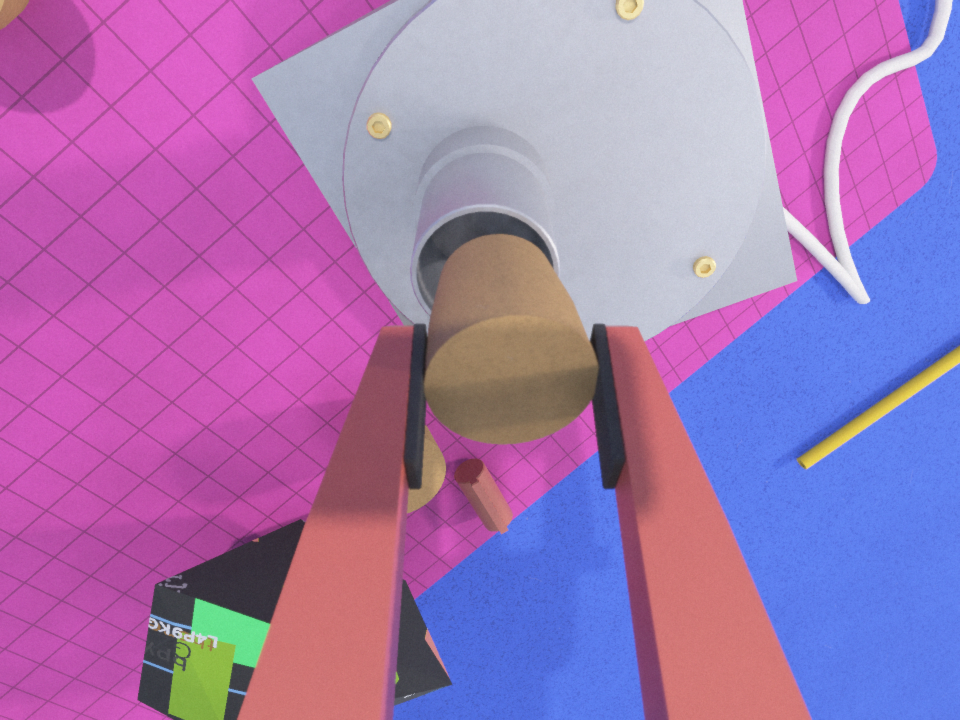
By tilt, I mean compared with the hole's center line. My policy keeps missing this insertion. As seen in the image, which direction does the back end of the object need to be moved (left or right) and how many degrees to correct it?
Left, 4 degrees
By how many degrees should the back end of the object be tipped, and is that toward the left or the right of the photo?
4°, toward the left.
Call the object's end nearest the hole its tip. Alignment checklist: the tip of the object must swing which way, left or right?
right
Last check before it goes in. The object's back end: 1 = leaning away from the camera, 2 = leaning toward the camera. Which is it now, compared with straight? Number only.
1
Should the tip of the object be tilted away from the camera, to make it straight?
Yes
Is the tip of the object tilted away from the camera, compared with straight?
No
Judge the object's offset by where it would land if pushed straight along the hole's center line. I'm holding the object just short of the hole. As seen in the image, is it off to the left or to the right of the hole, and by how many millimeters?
To the right, 2.3 mm
